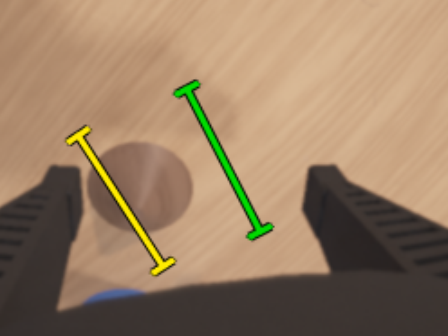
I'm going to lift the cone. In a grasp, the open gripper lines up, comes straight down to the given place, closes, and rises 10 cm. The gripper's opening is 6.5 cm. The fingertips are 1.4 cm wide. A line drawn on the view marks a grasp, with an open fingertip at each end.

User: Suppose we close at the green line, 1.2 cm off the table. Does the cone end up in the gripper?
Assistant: No
